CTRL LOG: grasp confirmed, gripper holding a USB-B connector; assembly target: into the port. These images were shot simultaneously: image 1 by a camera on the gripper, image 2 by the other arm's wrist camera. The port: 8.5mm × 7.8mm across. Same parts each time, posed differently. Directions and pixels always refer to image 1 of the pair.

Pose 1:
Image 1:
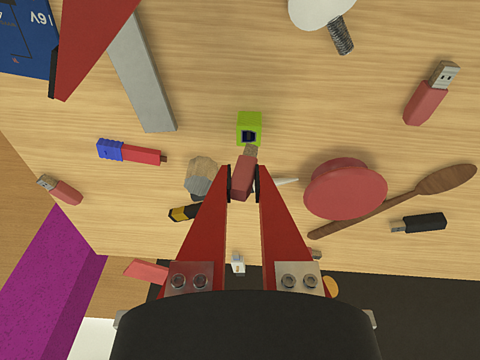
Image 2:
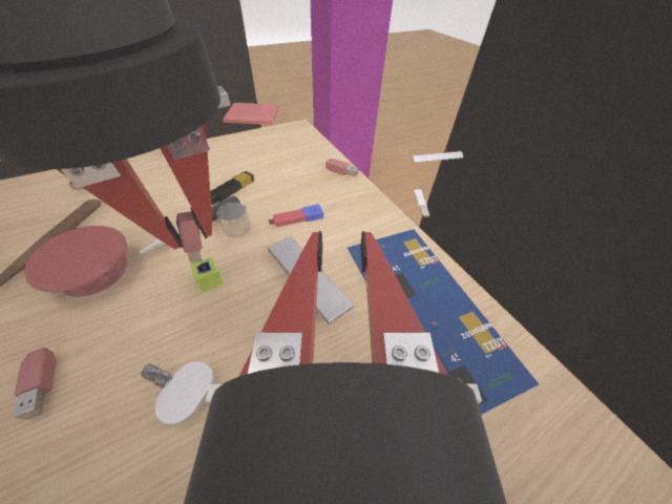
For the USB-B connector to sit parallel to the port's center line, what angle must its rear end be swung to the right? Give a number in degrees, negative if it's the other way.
9.7

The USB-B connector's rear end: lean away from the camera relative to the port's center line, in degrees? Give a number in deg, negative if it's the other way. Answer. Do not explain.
-0.4
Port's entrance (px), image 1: (248, 136)

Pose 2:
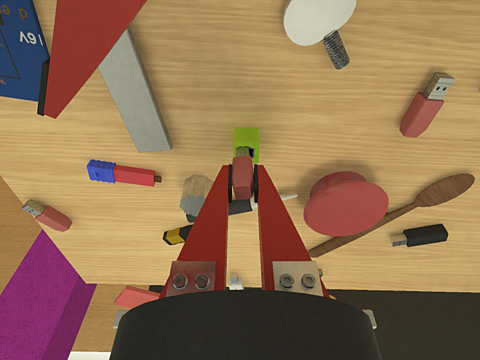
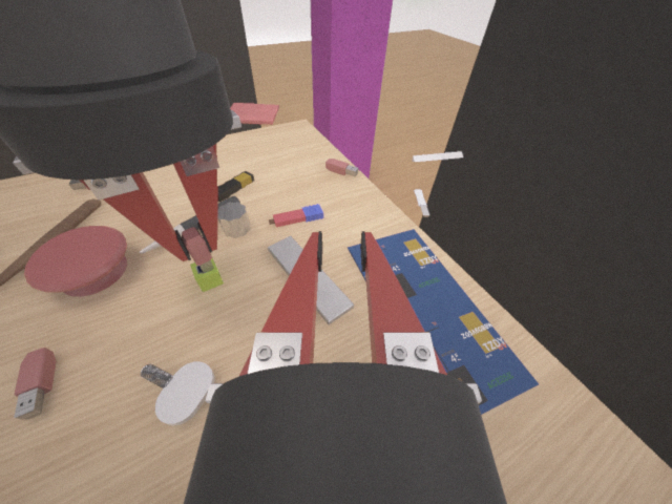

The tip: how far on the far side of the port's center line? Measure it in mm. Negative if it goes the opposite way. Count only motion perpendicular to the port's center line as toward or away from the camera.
-1.2

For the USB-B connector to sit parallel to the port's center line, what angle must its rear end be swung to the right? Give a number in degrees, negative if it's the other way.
0.2

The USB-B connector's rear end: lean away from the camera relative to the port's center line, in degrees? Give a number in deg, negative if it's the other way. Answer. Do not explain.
-4.3
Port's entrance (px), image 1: (246, 153)

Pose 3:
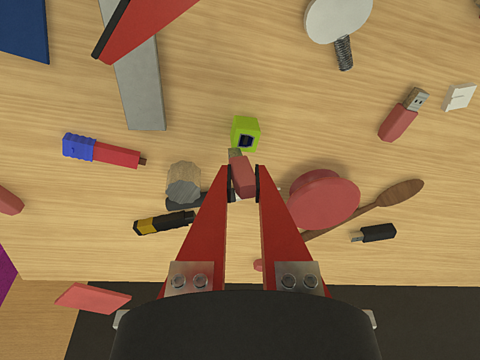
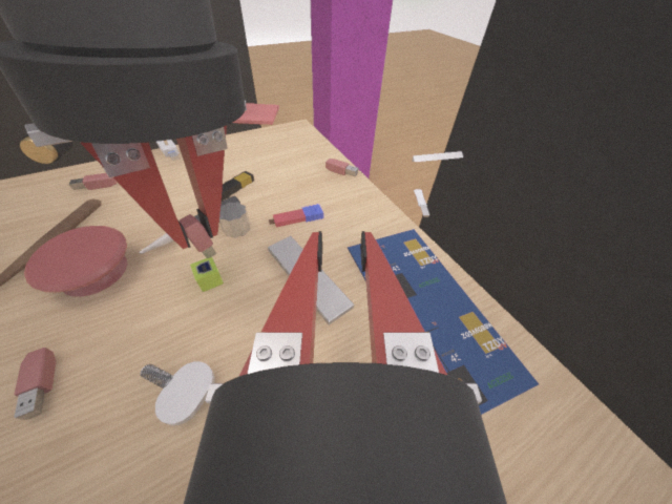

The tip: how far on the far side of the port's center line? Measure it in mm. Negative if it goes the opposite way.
2.1

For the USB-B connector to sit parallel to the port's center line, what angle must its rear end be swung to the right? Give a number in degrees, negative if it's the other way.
-7.0

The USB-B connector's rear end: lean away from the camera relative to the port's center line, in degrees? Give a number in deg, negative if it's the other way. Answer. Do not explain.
-4.0
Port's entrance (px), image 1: (246, 141)
